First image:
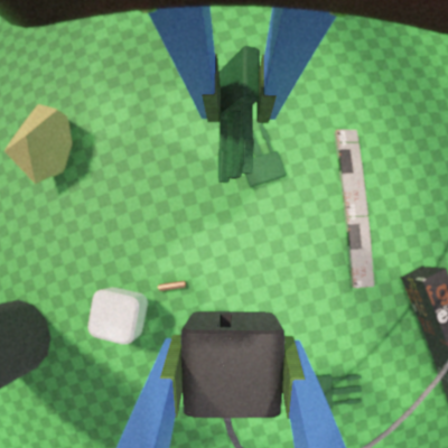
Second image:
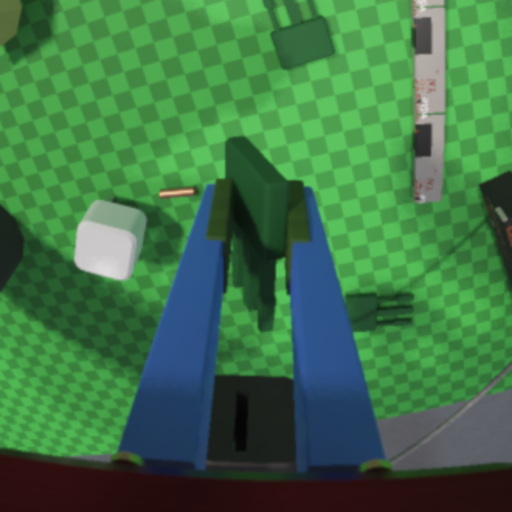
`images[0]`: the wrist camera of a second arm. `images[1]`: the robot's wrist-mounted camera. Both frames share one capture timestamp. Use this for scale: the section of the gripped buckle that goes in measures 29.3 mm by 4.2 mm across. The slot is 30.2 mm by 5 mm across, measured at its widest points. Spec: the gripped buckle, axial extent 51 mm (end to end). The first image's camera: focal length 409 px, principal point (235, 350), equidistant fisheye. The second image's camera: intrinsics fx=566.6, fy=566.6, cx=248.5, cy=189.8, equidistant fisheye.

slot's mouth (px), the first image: (225, 320)
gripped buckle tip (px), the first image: (234, 178)
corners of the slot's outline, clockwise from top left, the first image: (220, 314), (231, 314), (231, 327), (217, 327)
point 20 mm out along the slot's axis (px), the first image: (225, 270)
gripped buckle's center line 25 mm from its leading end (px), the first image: (234, 118)
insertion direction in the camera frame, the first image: [-0.01, 0.97, 0.25]
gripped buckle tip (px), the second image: (251, 305)
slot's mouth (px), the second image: (241, 420)
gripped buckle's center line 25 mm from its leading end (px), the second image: (253, 239)
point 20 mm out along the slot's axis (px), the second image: (241, 385)
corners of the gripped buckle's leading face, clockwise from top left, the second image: (232, 283), (243, 281), (273, 330), (260, 333)
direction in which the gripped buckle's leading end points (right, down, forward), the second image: [-0.02, 0.89, 0.47]
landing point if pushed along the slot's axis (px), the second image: (249, 419)
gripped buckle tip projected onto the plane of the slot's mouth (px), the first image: (232, 320)

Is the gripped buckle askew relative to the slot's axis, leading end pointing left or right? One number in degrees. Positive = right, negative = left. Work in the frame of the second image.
0

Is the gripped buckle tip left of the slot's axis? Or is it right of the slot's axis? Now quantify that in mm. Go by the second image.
3.0 mm right

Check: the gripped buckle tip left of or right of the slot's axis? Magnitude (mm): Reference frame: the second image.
3.0 mm right

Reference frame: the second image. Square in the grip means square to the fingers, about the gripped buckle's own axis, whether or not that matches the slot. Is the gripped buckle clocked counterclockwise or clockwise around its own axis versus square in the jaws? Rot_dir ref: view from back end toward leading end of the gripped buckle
counterclockwise

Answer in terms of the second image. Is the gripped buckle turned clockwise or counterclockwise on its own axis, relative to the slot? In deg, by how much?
22° counterclockwise

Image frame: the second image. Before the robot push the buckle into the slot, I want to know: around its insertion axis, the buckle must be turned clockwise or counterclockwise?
Clockwise

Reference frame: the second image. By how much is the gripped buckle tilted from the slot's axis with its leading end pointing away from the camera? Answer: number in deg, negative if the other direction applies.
0
